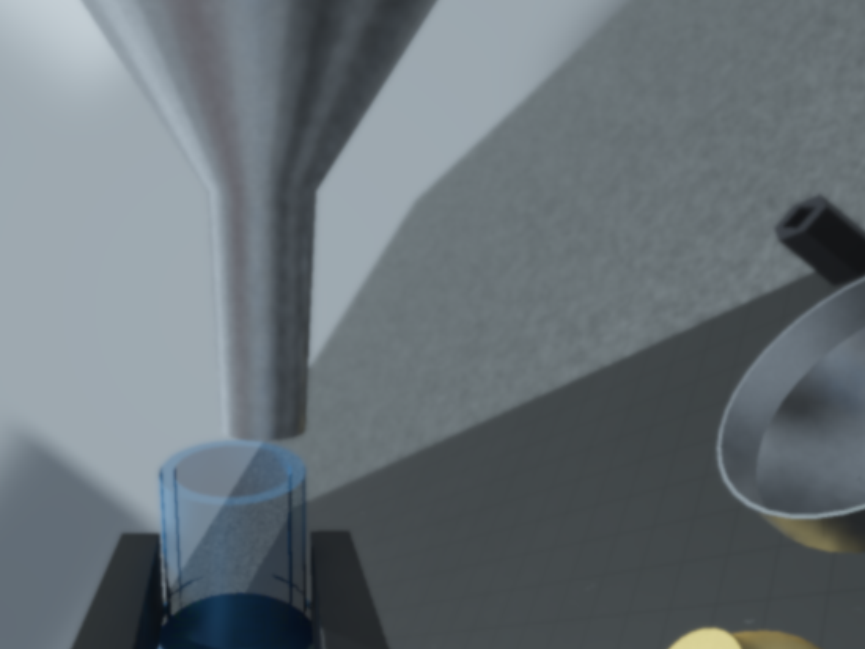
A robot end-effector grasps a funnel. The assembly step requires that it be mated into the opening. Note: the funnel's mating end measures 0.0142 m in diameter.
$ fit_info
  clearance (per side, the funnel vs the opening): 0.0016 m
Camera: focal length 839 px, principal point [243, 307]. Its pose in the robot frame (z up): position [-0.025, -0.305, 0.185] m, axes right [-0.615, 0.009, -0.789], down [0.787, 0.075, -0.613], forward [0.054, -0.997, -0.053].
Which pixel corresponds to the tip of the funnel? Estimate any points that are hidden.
[262, 429]
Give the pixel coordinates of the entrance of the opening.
[232, 469]
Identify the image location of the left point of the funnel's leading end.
[219, 429]
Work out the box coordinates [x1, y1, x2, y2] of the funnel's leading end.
[220, 418, 305, 441]
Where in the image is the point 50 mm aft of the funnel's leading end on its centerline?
[260, 37]
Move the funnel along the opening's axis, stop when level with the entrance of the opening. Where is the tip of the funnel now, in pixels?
[264, 506]
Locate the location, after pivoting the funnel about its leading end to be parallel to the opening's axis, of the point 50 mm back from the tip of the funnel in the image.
[255, 30]
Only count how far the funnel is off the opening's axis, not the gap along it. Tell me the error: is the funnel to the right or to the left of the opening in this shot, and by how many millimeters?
To the right, 4.4 millimeters
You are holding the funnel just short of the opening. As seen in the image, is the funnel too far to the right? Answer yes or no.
Yes
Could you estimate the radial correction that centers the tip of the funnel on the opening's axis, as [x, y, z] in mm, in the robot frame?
[1.1, -11.4, 4.7]
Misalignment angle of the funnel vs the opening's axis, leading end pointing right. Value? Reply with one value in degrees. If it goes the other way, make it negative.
-1
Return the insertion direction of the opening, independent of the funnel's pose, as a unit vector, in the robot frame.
[0.76, -0.18, -0.62]
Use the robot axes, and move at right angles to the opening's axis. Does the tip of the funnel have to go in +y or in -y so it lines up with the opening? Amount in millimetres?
-y, 11.4 mm
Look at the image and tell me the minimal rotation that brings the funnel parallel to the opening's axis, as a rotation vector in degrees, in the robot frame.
[-5, 1, -6]
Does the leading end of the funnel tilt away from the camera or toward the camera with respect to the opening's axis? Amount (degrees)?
Toward, 8°
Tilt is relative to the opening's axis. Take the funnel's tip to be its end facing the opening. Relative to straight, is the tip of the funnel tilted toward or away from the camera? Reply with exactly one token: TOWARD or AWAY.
TOWARD
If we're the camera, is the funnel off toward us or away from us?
toward us
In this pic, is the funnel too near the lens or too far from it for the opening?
Too near
